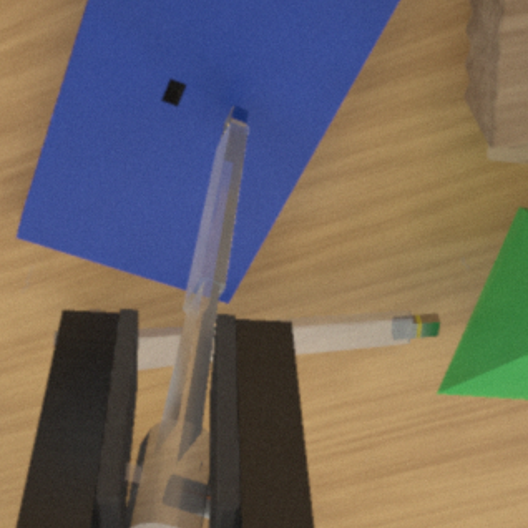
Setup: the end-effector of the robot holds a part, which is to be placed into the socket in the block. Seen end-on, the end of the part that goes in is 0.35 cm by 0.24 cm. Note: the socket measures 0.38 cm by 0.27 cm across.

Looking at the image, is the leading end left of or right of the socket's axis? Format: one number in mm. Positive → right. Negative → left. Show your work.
Leading end at (236, 116), socket at (173, 92)
Gap along the axis ≈ 2.4 mm
Pushed straight in, it lands at (235, 108)
Its miss has a component of 60.9 px right
Scale that way ≈ 6.68 px/mm
Offset = 60.9 / 6.68 = 9.1 mm
Answer: +9.1
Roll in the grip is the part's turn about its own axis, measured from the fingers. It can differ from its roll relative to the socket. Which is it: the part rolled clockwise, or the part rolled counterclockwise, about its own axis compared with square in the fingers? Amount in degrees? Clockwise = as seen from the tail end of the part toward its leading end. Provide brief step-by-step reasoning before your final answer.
Across its leading end, its midline runs from (229, 113) to (244, 119)
Square in the fingers, that would run from (228, 115) to (244, 117)
So it's rolled about 18° clockwise
Answer: 18° clockwise
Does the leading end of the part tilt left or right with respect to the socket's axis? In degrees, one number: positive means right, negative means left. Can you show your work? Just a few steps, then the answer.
Leading end at (236, 116)
50 mm back along its center line: (186, 388)
If it were straight, that would be at (259, 342)
The difference has a component of 74.7 px left
At about 9.06 px/mm, that's 74.7 / 9.06 = 8.2 mm
Its tail end leans asin(8.2 / 50) = 9° that way, so its leading end points right
Answer: +9
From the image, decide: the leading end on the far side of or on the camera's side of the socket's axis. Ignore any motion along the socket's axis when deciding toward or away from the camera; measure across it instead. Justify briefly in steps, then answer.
Leading end at (236, 116), socket at (173, 92)
Gap along the axis ≈ 2.4 mm
Pushed straight in, it lands at (235, 108)
Its miss has a component of 19.9 px away from the camera
Scale that way ≈ 6.32 px/mm
Offset = 19.9 / 6.32 = 3.1 mm
Answer: Far side
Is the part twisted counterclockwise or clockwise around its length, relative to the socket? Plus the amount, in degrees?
1° counterclockwise
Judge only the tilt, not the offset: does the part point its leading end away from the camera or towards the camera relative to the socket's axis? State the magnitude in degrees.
9° towards
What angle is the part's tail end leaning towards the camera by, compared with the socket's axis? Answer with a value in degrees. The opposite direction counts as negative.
-9
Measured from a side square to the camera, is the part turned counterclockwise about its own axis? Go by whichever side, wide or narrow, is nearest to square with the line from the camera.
No
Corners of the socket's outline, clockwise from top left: (170, 78), (187, 84), (177, 107), (160, 100)
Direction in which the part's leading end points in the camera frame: [0.15, -0.81, 0.57]
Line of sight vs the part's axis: 37°
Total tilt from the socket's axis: 13°
